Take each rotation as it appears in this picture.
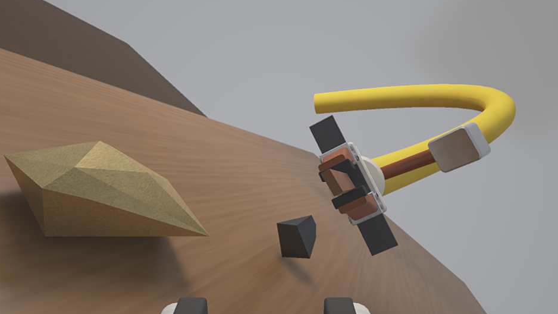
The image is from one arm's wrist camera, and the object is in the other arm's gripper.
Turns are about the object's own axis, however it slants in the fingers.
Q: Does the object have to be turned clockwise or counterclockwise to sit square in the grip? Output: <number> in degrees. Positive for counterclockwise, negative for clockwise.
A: -5
